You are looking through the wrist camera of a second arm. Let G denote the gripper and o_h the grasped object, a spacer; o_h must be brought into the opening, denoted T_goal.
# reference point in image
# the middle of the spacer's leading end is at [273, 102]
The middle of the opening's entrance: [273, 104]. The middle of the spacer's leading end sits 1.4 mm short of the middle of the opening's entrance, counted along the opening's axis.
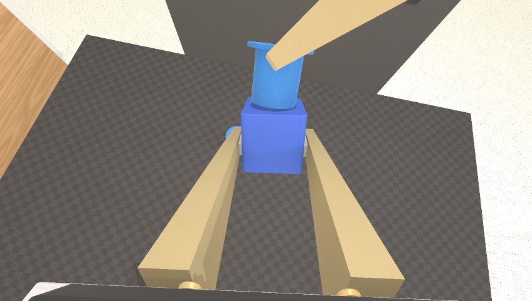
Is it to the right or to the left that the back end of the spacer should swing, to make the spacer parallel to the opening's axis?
Left
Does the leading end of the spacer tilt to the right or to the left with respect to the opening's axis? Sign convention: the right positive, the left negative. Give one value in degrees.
-6
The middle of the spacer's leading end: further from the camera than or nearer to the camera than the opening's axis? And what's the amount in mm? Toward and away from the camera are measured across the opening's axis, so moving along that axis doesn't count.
0.0 mm
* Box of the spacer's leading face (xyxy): [251, 96, 295, 109]
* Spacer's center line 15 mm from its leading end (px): [276, 74]
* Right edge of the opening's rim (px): [296, 105]
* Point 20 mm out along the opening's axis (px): [274, 67]
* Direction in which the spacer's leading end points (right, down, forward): [-0.12, 0.89, 0.43]
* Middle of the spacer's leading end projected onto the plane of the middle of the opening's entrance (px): [273, 104]
